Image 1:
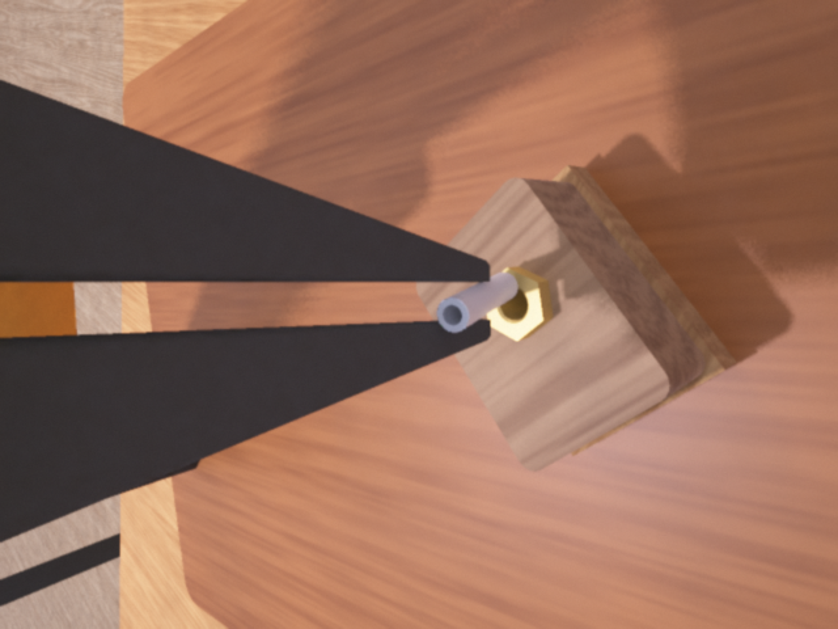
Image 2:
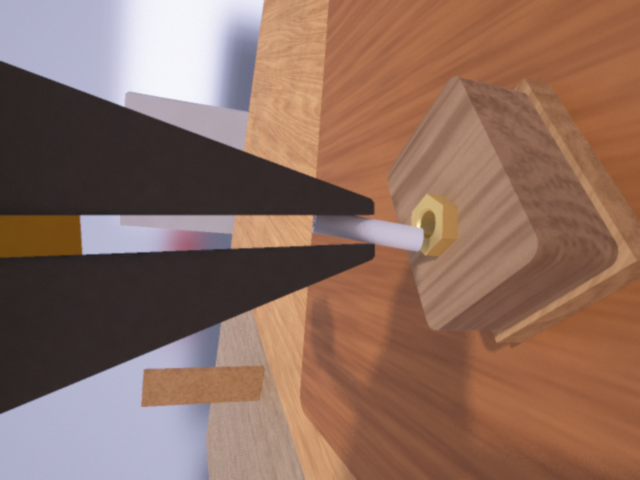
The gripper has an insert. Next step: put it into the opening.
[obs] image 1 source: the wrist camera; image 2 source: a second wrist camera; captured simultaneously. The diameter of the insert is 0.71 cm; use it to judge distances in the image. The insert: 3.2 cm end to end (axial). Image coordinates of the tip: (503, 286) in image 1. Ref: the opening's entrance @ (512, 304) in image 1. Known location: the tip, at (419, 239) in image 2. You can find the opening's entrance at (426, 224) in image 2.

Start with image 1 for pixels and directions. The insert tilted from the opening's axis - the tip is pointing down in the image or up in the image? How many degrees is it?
7.6° up
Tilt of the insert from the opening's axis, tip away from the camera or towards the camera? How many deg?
13.6° away
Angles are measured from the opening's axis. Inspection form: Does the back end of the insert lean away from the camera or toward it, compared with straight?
The back end leans 13.6° toward the camera.
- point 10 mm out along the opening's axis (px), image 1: (489, 309)
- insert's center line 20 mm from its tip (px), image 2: (353, 227)
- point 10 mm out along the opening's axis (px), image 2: (396, 221)
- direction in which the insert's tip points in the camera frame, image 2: [0.98, 0.17, 0.10]
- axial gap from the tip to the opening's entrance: 2.3 mm
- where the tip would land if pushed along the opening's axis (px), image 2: (425, 240)
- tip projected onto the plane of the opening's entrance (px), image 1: (509, 285)
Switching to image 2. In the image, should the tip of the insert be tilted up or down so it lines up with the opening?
up
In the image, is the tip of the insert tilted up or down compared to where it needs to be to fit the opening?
down
